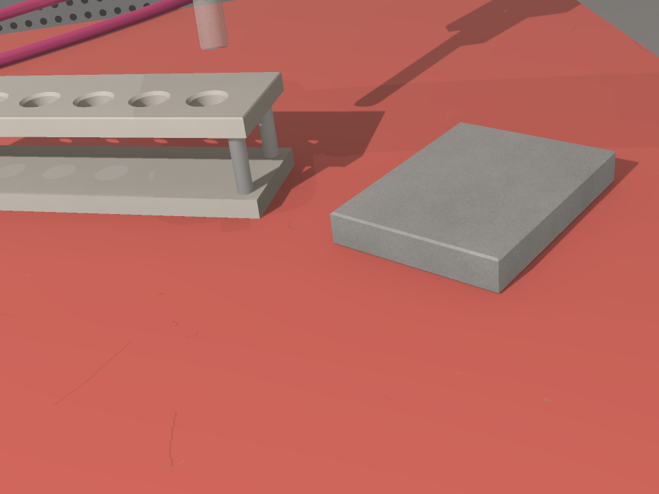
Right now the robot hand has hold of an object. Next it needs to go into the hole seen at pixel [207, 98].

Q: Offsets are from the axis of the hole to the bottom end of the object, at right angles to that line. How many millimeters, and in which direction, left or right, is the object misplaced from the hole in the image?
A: 5.0 mm, right
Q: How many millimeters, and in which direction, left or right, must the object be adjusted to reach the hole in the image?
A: 5.0 mm, left
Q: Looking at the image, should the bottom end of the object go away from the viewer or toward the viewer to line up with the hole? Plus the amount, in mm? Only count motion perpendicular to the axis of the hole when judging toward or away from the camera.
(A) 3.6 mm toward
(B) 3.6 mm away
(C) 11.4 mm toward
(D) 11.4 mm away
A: C
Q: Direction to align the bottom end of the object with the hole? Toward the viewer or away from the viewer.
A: toward
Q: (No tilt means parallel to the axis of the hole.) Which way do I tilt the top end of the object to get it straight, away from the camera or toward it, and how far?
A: Toward the camera, 13 degrees
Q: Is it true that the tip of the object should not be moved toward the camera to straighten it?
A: Yes
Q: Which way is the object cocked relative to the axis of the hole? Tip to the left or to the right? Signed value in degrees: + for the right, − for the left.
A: -1
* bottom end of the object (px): (214, 48)
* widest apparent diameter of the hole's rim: 37 px
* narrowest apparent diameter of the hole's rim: 13 px
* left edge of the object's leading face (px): (202, 49)
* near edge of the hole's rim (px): (208, 104)
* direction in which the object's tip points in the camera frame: [0.12, 0.95, 0.29]
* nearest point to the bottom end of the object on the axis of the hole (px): (200, 62)
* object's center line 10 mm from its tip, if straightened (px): (209, 16)
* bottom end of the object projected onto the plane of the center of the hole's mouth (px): (221, 83)
